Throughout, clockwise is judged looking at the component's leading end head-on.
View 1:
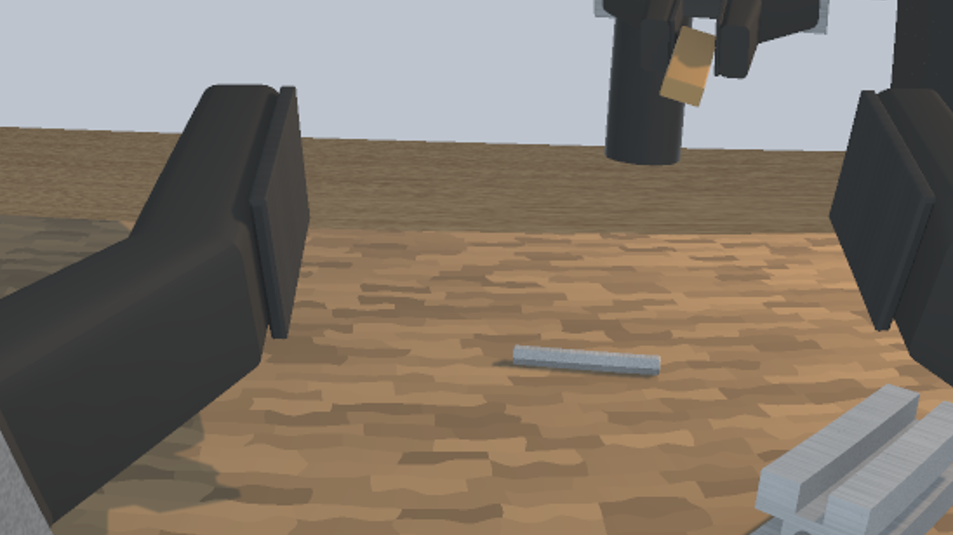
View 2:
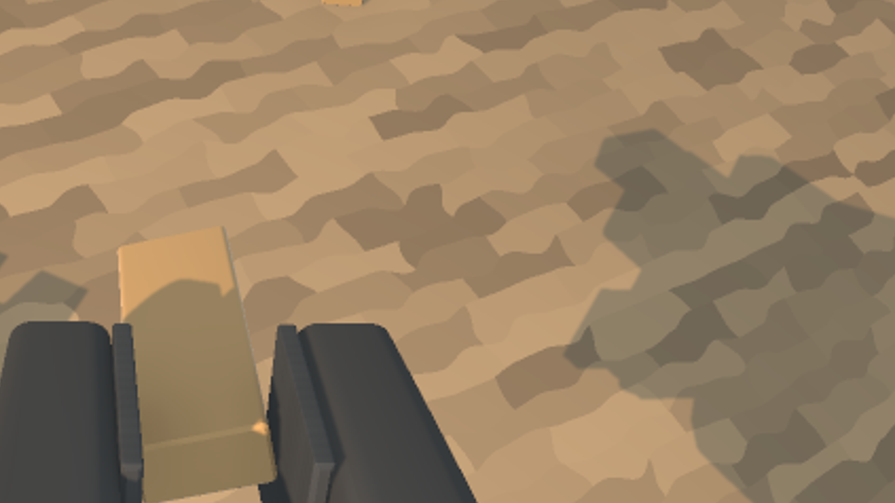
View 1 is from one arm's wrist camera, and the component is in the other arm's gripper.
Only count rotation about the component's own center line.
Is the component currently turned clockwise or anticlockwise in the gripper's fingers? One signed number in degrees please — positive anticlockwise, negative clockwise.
-14
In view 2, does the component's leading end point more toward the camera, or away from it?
Away
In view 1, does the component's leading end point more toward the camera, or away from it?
Toward
